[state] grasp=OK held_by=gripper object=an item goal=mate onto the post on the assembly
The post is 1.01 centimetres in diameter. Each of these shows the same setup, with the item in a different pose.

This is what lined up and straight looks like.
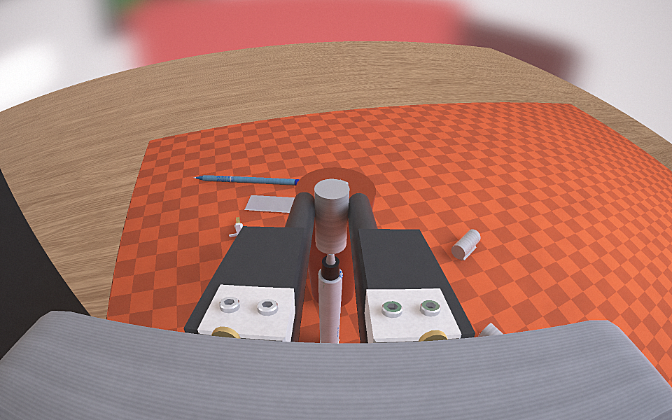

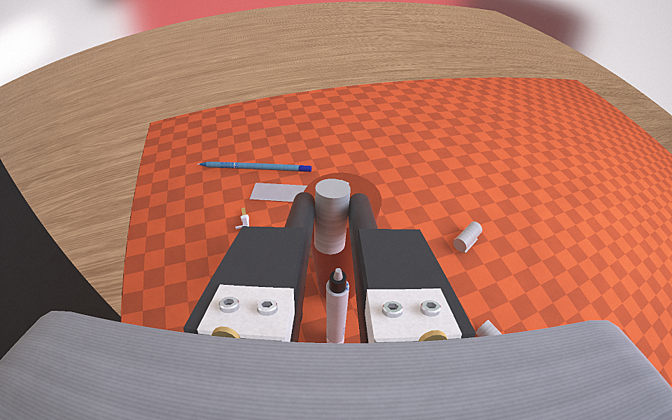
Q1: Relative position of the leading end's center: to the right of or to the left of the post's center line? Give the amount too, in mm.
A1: left, 4.8 mm
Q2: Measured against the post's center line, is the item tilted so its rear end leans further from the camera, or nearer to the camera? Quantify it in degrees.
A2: further, 8°
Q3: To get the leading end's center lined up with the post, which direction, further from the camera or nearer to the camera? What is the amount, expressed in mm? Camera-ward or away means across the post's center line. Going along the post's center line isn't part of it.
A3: nearer, 2.7 mm
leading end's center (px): [329, 243]
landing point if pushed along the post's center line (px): [329, 265]

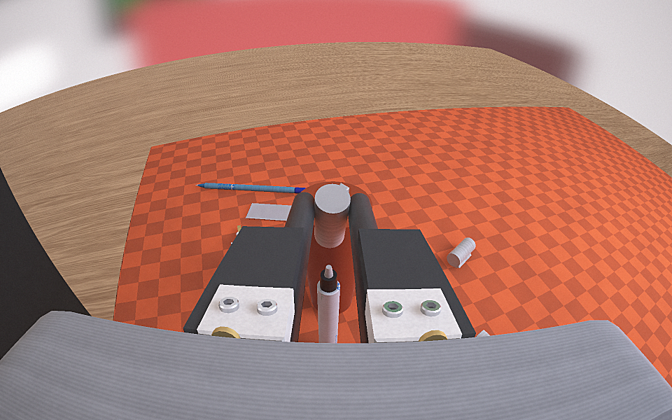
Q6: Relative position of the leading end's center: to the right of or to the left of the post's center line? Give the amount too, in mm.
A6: right, 0.1 mm
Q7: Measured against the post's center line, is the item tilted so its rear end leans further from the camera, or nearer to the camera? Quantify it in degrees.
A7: nearer, 19°
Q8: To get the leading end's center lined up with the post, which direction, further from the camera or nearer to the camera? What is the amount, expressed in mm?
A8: nearer, 4.8 mm
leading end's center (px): [329, 234]
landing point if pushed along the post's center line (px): [329, 260]

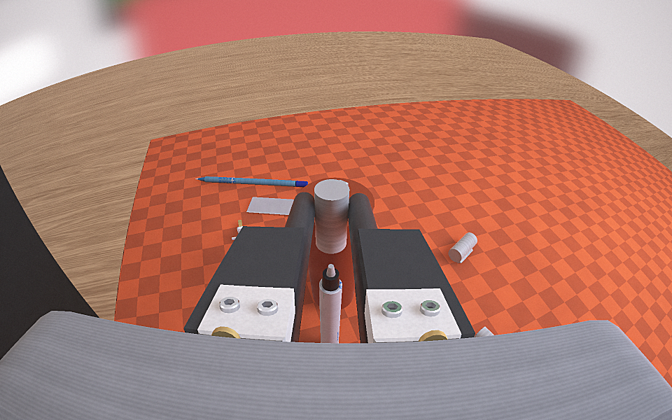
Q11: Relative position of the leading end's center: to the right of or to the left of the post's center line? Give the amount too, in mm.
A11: left, 0.2 mm
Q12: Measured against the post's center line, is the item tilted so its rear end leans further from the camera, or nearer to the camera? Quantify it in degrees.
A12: 0°
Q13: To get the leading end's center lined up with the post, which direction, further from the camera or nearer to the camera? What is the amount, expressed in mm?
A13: 0.0 mm
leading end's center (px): [331, 242]
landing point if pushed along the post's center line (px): [330, 266]

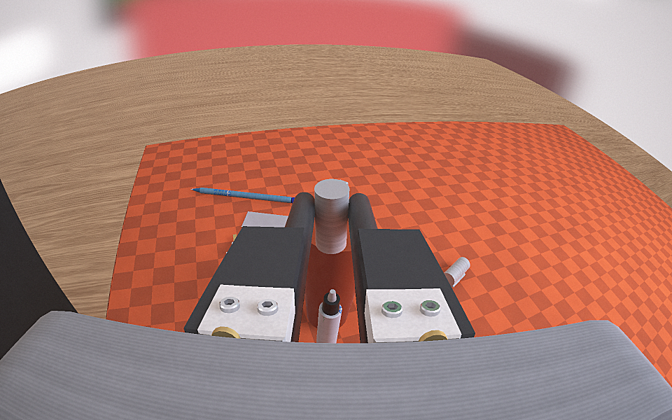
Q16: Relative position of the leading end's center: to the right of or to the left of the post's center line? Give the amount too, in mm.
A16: left, 3.7 mm
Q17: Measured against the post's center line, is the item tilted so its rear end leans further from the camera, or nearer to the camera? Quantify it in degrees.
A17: nearer, 1°
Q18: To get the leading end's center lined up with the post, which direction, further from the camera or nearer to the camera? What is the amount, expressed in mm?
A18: nearer, 7.3 mm
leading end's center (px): [330, 243]
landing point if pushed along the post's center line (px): [327, 280]

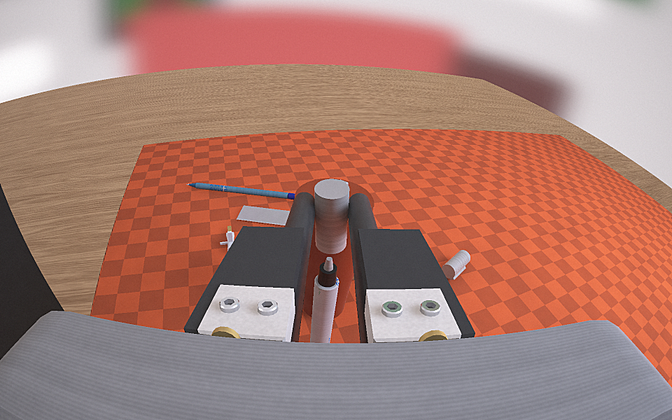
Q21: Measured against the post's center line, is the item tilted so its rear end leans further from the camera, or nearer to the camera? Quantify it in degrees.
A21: nearer, 4°
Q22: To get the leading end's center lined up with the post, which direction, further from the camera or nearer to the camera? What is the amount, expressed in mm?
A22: nearer, 1.5 mm
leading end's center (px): [330, 243]
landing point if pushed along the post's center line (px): [329, 256]
